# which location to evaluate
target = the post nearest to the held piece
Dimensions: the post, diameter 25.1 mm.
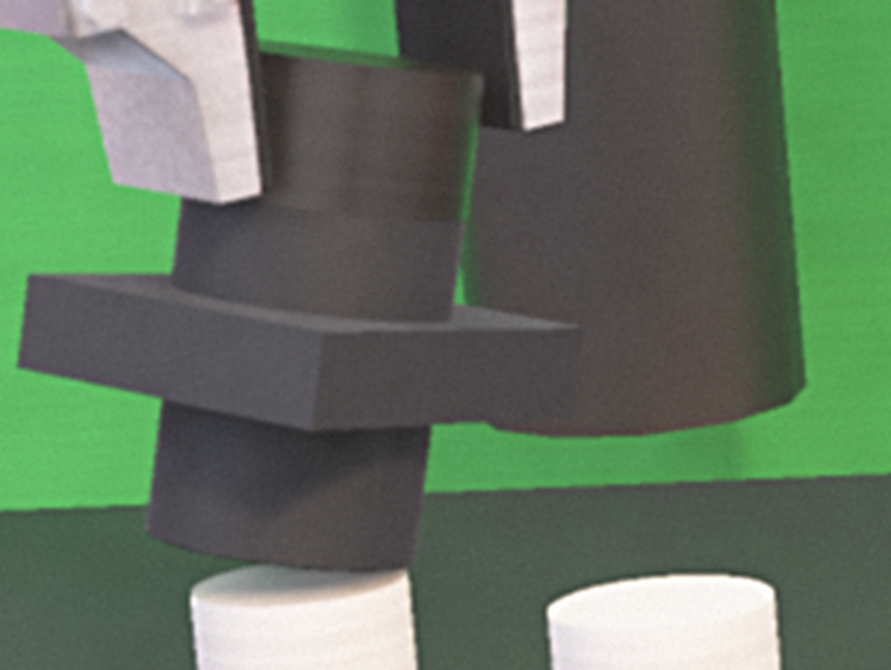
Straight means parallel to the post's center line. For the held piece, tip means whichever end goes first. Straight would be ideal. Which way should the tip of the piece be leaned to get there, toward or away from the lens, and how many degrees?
Away from the lens, 3°
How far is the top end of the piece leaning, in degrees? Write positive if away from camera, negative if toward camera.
+3°
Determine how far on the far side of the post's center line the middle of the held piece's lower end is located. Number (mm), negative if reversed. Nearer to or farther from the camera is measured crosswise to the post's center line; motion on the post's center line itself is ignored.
3
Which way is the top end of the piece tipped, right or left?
It's tipped right.
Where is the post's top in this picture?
(299, 582)
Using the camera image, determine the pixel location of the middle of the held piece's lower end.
(280, 546)
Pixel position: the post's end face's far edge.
(297, 560)
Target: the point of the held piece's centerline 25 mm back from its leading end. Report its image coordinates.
(307, 335)
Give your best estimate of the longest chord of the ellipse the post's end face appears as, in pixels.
216
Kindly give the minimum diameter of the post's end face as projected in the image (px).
45
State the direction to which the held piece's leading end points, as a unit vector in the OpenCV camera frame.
[-0.13, 0.99, 0.09]
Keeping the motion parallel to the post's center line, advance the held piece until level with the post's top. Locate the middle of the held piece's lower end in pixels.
(283, 577)
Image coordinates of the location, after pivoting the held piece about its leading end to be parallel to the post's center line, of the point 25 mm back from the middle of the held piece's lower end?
(259, 336)
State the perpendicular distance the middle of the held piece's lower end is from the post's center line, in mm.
4
